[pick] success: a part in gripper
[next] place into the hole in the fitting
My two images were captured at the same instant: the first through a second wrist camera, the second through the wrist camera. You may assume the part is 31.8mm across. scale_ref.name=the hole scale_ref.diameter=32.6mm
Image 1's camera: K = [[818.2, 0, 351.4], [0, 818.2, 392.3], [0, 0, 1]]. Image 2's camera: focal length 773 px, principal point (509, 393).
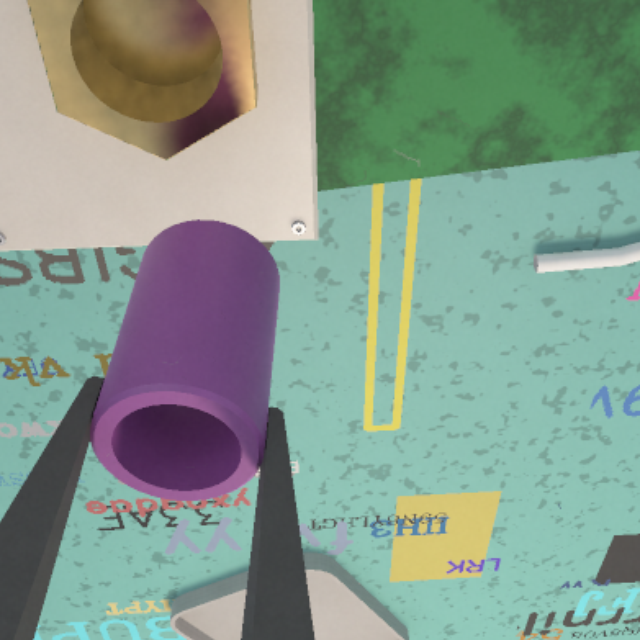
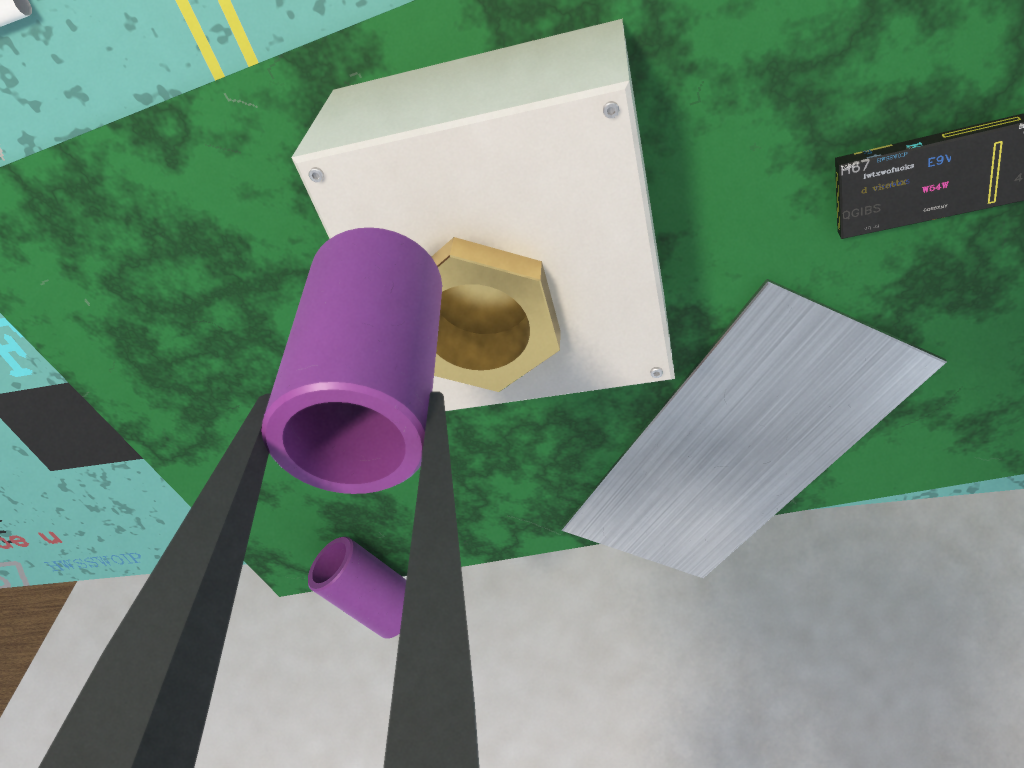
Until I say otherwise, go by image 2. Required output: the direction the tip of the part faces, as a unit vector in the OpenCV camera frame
[-0.01, -0.69, 0.72]

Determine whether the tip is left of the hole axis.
Yes

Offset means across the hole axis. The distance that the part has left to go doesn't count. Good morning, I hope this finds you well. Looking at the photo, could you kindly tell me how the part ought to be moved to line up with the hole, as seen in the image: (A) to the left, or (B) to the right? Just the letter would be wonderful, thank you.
B

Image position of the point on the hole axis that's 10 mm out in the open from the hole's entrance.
(472, 350)

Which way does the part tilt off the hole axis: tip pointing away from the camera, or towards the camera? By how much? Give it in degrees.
0°

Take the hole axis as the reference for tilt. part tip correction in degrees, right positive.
5

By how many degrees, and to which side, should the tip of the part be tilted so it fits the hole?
5° to the right

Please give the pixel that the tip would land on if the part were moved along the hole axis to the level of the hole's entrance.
(398, 221)

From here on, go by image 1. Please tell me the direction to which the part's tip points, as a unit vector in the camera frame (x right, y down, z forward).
[-0.01, -0.69, 0.72]

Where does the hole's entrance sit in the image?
(147, 53)

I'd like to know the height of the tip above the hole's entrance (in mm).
29.7 mm

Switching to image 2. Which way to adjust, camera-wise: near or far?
Far.

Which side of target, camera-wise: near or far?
Near.

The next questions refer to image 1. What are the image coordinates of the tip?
(210, 279)

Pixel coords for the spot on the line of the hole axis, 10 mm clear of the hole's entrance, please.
(143, 74)

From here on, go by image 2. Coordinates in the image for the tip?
(376, 284)

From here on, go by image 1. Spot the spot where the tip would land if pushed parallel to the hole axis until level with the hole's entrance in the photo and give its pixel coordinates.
(216, 206)

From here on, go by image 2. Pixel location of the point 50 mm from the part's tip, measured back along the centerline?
(346, 435)

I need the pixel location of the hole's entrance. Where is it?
(476, 329)
